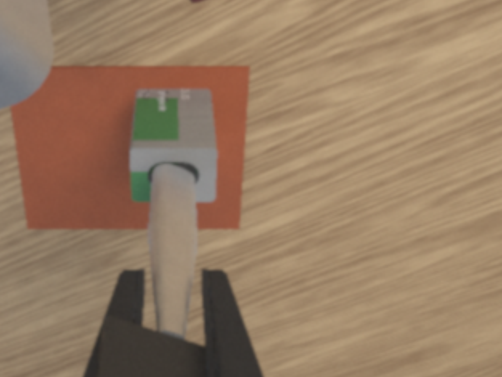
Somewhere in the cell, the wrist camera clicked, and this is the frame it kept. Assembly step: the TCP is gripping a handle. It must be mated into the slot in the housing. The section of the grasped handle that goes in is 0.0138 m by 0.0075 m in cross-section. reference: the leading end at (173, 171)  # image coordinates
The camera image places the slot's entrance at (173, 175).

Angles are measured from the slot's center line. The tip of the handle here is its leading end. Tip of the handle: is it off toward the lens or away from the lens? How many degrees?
Away from the lens, 9°
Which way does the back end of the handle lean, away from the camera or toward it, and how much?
Toward the camera, 9 degrees.
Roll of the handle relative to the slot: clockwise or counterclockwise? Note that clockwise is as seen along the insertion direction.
clockwise
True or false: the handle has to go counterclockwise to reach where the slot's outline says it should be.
True.
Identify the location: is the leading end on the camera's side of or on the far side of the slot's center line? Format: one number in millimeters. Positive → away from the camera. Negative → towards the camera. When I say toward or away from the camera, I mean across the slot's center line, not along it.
-2.6
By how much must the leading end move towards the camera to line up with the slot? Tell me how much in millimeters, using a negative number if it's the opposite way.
-2.6
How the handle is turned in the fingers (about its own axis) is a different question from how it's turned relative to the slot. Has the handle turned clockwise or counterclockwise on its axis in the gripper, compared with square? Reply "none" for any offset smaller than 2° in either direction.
clockwise
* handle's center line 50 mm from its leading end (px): (172, 267)
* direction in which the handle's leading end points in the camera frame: [0.01, -0.34, 0.94]
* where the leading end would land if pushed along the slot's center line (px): (173, 169)
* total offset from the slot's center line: 2.6 mm
